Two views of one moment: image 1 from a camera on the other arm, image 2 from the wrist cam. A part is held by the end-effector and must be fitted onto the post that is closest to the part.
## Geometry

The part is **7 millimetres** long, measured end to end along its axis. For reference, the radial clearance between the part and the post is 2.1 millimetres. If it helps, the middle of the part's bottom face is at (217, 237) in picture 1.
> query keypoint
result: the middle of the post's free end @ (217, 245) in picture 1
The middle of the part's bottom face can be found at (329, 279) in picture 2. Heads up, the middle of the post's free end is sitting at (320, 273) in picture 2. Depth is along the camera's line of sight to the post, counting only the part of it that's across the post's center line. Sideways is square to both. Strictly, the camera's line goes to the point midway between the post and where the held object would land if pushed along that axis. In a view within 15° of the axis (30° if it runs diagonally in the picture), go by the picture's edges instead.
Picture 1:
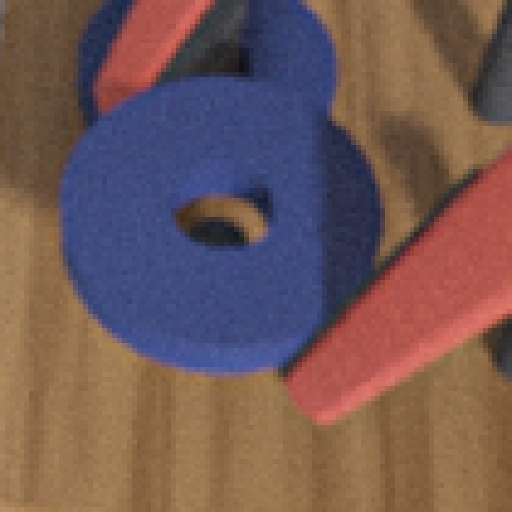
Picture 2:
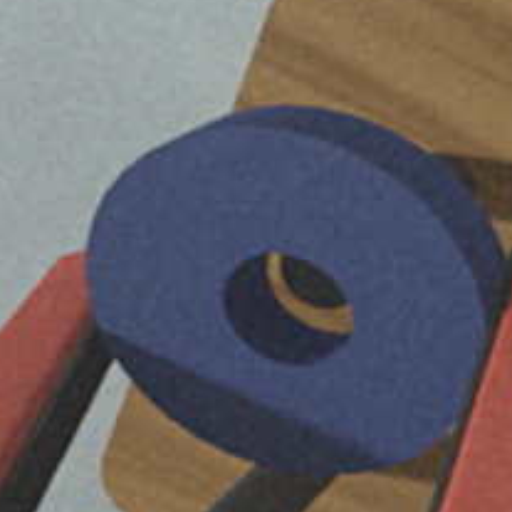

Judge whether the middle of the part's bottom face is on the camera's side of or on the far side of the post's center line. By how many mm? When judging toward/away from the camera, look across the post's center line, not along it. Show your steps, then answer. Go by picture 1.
Picture 1: leading end at (217, 237), post at (217, 245)
Picture 2: leading end at (329, 279), post at (320, 273)
Let g be the gap along the axis, d the offset away from picture 1's camera, and s the offset to the right in picture 1
s ≈ -0.2 mm
In picture 1 it looks 1.1 mm out along the axis: 0.54 g + 0.84 d = 1.1
In picture 2 it looks -0.3 mm out along the axis: 0.64 g - 0.23 d + 0.73 s = -0.3
Solving: g = 0.2 mm, d = 1.2 mm
Final answer: 1.2 mm to the far side
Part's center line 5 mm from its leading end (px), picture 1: (220, 215)
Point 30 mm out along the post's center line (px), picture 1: (240, 99)
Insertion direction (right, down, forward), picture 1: [0.00, 0.48, 0.88]
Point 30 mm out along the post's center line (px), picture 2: (106, 431)
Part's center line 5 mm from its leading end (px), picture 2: (301, 300)
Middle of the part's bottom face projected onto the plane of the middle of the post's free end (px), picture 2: (330, 278)
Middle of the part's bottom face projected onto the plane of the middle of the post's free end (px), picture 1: (217, 237)
